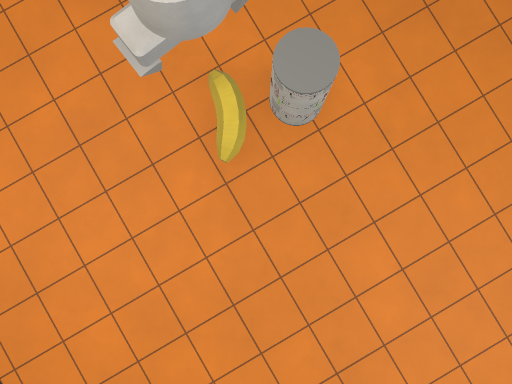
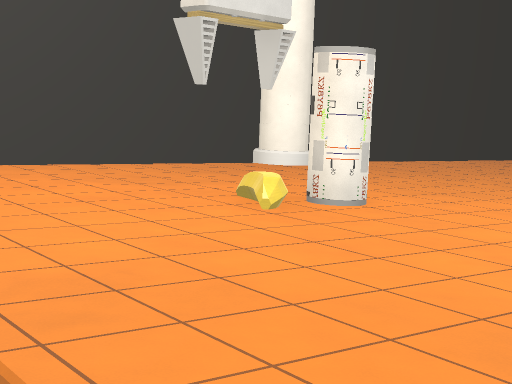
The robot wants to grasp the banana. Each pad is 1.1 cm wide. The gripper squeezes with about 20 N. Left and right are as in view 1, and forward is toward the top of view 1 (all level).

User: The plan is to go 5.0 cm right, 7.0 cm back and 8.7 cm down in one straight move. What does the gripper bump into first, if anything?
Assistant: The can
